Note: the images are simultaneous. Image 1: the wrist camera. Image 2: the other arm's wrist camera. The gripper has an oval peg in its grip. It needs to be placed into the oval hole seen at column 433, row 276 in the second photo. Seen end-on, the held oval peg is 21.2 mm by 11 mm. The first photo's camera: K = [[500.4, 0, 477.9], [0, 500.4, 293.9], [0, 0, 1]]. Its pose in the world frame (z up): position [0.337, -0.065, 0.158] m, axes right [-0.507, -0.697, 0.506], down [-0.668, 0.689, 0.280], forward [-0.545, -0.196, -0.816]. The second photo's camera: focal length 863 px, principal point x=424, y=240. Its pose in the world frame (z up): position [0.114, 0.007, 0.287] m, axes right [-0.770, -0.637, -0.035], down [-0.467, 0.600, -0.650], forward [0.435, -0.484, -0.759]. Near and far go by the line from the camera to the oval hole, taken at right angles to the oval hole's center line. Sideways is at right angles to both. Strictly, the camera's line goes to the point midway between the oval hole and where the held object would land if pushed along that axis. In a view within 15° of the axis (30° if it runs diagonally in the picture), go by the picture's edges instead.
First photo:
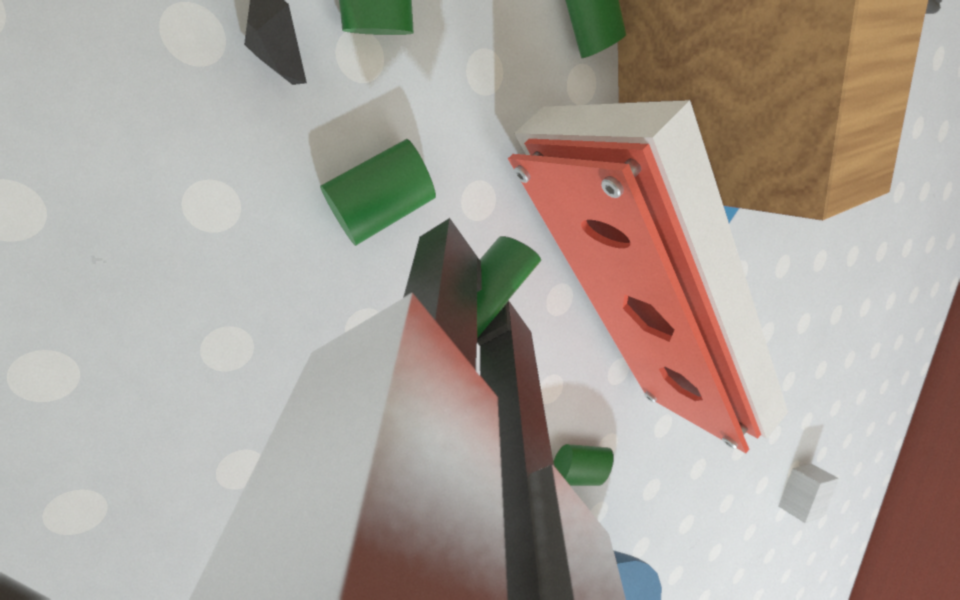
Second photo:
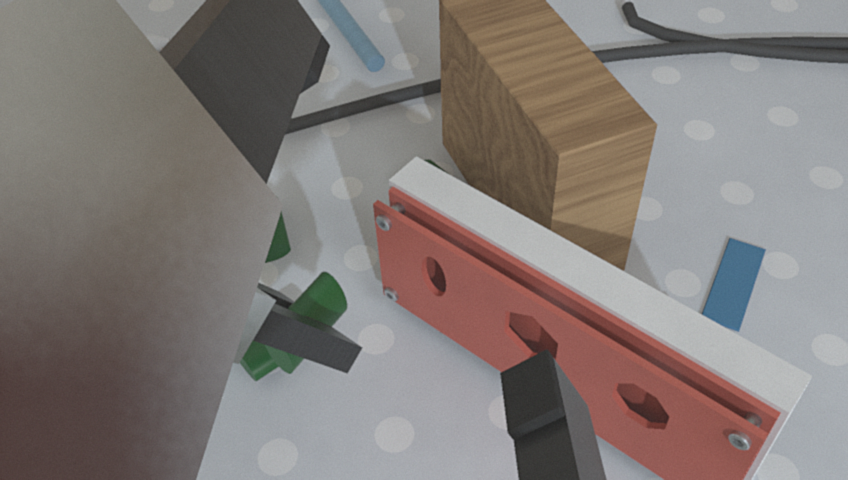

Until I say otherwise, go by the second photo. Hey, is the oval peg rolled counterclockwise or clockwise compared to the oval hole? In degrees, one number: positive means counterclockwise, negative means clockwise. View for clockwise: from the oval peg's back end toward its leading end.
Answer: 9
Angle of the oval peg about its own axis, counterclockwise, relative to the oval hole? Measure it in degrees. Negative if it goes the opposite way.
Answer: 9
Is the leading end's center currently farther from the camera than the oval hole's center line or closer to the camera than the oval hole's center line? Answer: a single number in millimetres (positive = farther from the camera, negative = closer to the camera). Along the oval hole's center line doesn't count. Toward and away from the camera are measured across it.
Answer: 7
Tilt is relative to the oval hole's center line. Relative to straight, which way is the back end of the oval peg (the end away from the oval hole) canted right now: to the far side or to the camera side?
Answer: Camera side
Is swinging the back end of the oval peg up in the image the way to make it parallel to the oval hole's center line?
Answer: Yes
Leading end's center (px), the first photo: x=518, y=249
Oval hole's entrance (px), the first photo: x=604, y=233
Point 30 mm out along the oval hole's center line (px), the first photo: x=542, y=298
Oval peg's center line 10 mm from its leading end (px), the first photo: x=496, y=276
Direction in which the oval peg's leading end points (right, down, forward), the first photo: [0.64, -0.76, 0.14]
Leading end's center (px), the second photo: x=333, y=292
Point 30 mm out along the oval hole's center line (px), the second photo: x=379, y=330
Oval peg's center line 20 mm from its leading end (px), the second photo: x=298, y=331
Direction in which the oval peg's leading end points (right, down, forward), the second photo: [0.55, -0.65, 0.53]
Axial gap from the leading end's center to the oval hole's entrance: 29 mm
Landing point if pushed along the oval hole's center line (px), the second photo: x=388, y=242
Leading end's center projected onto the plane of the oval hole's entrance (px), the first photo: x=586, y=182
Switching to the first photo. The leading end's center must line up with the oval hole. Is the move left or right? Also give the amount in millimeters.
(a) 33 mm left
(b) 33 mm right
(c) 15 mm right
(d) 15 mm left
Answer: c
